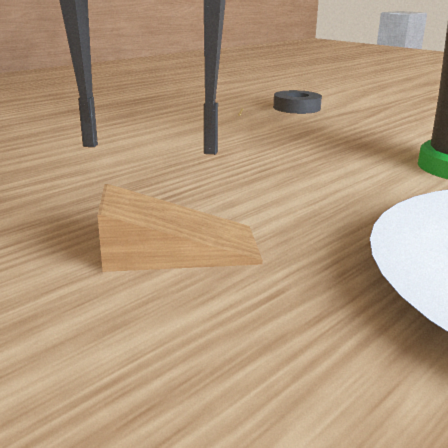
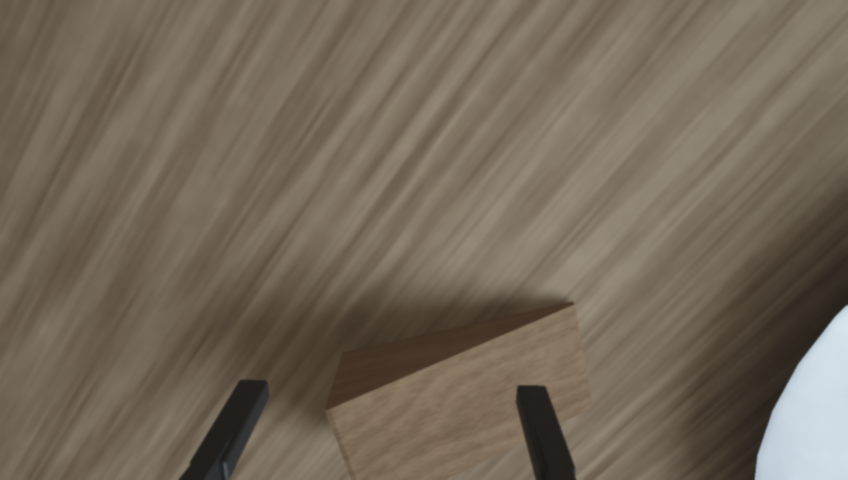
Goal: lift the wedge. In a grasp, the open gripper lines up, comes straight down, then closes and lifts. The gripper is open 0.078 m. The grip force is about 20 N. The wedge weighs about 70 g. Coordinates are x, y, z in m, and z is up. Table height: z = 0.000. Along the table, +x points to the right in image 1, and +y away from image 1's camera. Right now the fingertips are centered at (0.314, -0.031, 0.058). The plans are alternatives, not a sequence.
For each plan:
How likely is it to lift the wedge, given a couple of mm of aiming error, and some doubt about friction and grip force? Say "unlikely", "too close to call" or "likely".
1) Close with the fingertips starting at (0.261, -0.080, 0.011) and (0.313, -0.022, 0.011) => unlikely
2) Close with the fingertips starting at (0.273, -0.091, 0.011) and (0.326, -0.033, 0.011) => unlikely
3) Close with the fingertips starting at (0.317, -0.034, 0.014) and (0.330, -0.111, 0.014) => likely
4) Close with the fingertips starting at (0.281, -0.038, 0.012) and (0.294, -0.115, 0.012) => too close to call
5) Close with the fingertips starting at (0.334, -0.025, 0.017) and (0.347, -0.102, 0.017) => likely
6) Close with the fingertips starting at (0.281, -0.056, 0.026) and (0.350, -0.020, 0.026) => unlikely
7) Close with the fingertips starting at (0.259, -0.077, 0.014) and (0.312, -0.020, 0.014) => unlikely
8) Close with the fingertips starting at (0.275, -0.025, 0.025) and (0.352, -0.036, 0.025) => unlikely
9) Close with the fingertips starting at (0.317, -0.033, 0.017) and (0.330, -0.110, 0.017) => likely
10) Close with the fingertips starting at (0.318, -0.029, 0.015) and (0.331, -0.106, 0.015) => likely
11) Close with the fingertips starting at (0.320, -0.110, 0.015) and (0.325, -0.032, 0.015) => likely
